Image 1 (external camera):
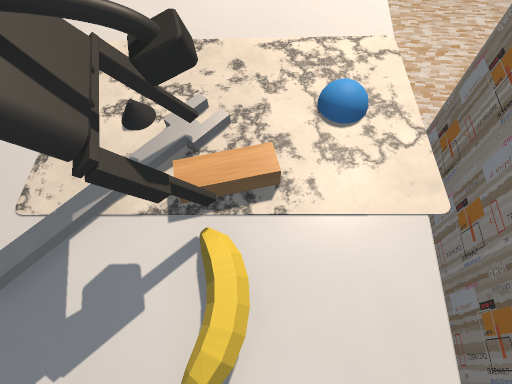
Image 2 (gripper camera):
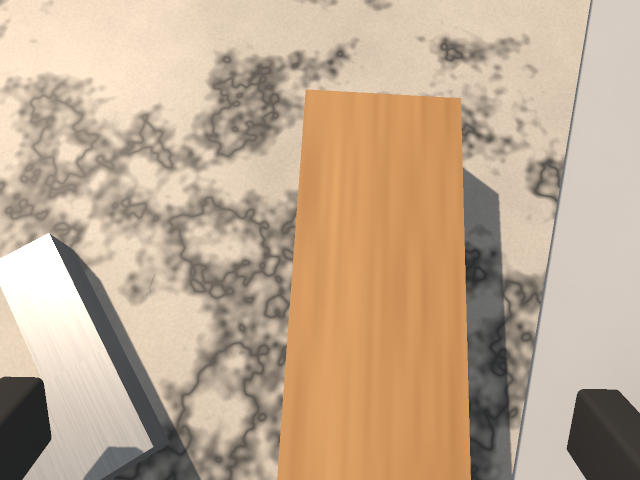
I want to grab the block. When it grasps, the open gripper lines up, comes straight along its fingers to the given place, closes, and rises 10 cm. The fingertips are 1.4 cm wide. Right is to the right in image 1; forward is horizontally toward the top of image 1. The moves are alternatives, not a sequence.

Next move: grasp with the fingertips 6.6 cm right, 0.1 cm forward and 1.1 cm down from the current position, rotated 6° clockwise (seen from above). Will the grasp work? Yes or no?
Yes

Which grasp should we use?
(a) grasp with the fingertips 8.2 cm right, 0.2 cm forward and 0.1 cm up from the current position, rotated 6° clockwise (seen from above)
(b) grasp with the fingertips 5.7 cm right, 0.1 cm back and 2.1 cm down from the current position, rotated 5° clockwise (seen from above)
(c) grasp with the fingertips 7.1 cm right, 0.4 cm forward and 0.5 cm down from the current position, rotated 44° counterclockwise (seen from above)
(b)

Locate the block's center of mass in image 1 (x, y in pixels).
(227, 172)
